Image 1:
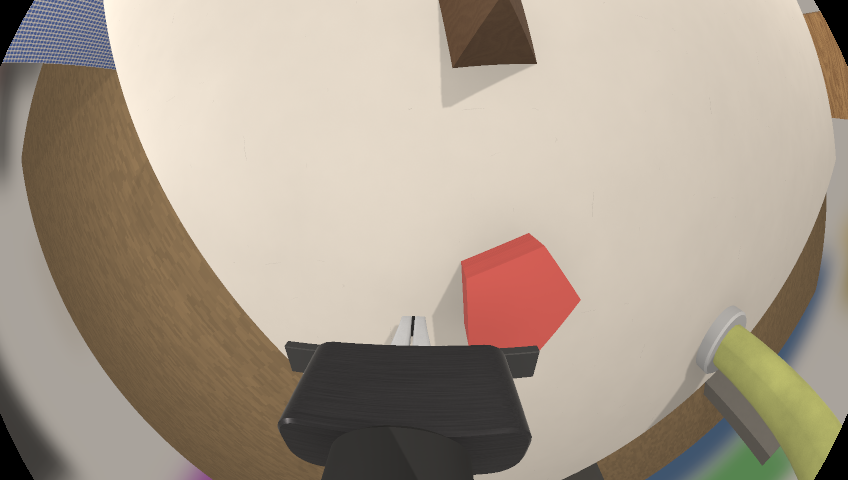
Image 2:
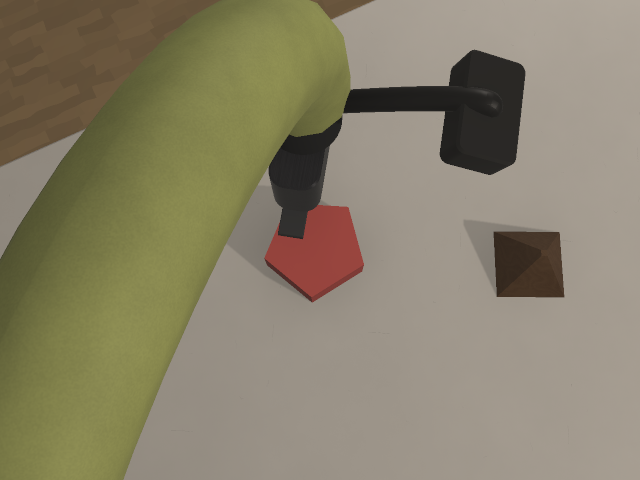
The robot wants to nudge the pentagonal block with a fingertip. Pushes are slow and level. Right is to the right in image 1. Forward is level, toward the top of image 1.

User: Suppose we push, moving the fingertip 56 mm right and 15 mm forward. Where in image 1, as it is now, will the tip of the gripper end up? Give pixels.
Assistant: (500, 299)

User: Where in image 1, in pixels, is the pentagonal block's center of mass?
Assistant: (515, 298)

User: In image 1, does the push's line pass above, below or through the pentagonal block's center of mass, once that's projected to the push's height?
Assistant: Through it

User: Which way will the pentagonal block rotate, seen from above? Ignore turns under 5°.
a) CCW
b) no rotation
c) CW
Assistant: b
